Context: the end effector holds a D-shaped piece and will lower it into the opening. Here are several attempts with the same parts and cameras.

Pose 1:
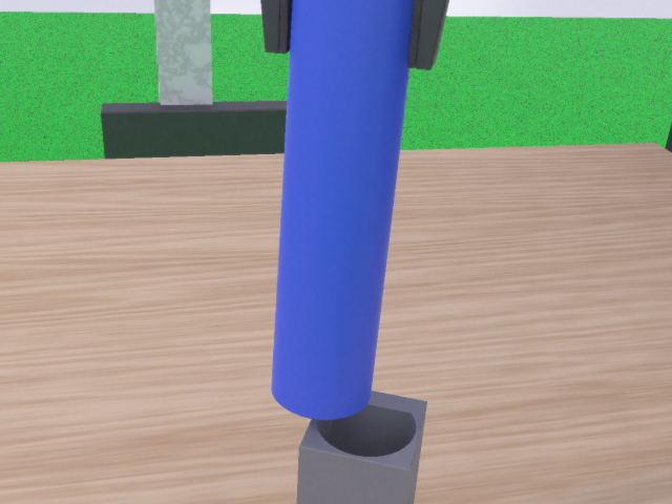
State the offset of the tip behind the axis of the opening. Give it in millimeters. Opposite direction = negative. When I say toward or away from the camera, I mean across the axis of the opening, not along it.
2.1
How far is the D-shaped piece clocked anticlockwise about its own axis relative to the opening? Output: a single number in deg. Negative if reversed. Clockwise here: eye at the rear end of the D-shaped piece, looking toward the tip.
0
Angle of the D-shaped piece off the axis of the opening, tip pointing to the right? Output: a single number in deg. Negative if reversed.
-1
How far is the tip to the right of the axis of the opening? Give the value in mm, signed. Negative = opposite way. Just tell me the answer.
-17.2
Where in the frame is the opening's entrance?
(366, 422)
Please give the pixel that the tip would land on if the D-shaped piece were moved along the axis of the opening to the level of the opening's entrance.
(319, 415)
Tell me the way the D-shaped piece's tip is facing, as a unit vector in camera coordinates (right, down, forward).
[-0.08, 0.91, 0.42]

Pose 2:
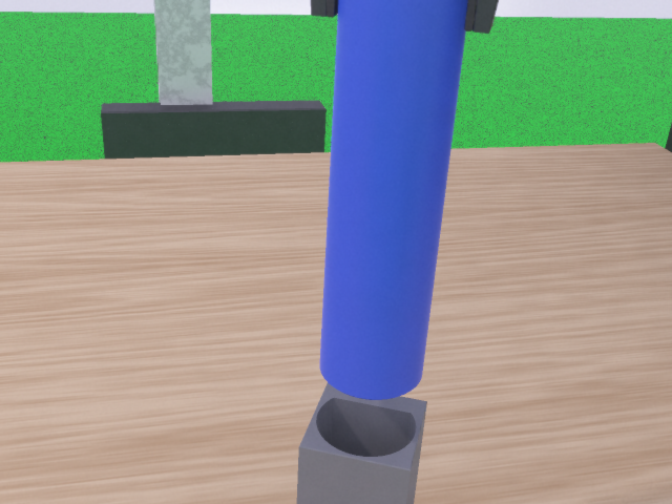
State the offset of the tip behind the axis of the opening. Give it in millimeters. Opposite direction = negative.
0.0
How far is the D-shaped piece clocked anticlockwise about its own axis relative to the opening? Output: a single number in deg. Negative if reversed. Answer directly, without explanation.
0
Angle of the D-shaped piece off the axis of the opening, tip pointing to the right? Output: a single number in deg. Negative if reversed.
0
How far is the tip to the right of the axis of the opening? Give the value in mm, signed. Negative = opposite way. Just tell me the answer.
0.0
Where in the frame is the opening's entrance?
(366, 422)
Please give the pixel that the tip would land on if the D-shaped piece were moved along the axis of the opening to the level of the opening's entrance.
(366, 422)
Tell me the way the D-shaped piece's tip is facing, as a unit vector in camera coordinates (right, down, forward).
[-0.05, 0.88, 0.47]

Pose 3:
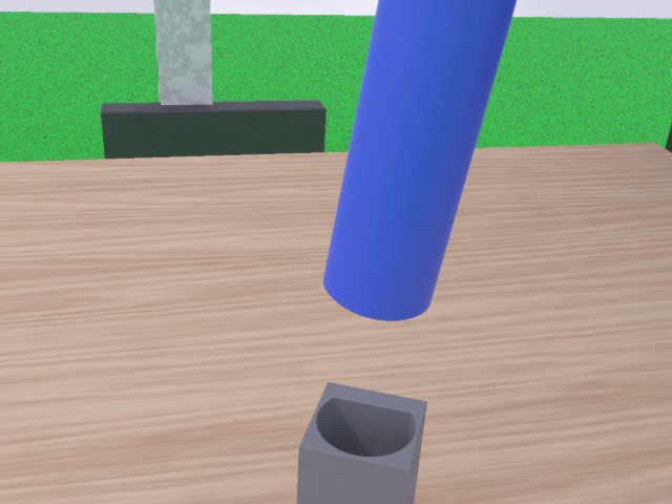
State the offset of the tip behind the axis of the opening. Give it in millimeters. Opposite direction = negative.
-3.0
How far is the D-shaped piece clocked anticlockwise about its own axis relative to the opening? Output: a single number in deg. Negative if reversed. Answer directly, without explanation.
-26
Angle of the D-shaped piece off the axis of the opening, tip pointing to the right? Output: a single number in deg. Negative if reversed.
-7
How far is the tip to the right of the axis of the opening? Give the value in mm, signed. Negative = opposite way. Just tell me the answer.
-0.4
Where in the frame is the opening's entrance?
(366, 422)
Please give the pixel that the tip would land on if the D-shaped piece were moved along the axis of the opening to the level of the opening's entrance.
(364, 427)
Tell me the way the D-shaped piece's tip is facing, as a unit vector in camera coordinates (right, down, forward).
[-0.17, 0.85, 0.50]

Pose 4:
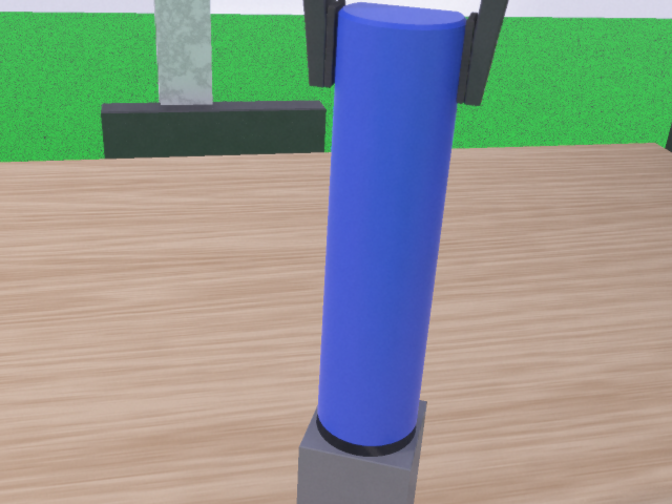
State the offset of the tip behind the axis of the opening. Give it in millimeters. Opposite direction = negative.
0.0
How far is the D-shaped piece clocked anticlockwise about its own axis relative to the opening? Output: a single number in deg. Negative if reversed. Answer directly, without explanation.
0
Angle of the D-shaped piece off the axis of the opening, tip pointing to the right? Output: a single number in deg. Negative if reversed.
0
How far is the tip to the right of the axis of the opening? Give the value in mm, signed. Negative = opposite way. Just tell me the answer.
0.1
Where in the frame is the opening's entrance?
(366, 422)
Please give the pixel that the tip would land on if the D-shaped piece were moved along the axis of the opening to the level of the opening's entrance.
(366, 422)
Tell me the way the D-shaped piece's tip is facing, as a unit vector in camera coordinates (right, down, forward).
[-0.05, 0.88, 0.47]

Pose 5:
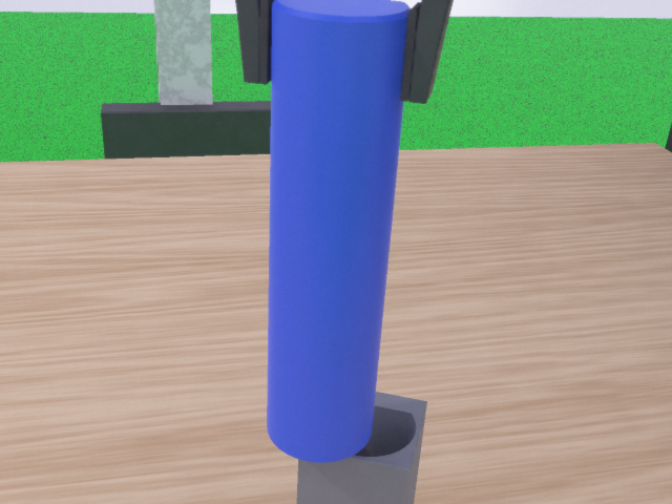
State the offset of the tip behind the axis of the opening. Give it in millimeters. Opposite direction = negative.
-14.7
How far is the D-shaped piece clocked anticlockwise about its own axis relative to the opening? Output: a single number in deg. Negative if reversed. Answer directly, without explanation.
0
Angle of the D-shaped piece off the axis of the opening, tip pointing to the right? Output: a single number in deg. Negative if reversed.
0
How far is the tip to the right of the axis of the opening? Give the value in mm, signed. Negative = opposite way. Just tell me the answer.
-16.4
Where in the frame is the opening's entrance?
(366, 422)
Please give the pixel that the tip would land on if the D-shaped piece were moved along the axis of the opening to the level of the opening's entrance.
(318, 446)
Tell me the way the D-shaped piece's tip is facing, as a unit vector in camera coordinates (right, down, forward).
[-0.05, 0.87, 0.48]

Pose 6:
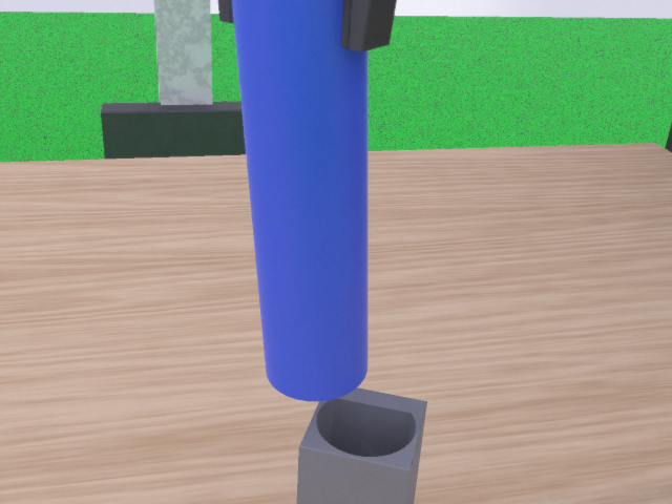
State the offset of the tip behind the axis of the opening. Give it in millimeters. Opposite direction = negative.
1.8
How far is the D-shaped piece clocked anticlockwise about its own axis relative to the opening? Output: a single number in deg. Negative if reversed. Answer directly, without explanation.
2
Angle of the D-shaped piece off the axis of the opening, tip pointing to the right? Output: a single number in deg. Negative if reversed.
4
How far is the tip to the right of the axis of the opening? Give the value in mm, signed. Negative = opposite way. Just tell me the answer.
-19.0
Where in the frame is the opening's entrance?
(366, 422)
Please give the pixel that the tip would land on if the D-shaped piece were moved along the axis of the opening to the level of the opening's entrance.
(314, 415)
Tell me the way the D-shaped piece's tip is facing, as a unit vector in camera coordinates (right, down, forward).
[0.02, 0.84, 0.54]

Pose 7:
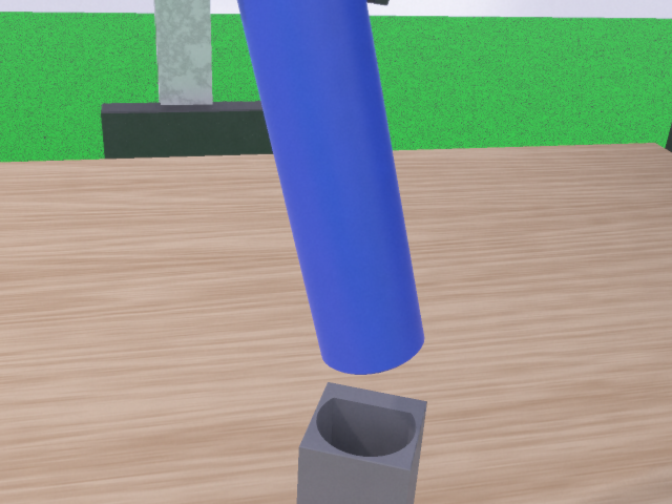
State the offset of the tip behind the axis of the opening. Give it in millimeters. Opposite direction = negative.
-0.2
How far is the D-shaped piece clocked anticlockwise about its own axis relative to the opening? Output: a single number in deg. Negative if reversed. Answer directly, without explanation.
-1
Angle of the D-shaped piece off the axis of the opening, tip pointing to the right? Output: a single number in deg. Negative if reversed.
14
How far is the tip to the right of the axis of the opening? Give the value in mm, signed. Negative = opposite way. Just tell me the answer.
0.1
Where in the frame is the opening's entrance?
(366, 422)
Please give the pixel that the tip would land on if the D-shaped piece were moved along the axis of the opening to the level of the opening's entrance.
(366, 422)
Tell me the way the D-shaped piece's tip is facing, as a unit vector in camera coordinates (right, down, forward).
[0.19, 0.89, 0.41]
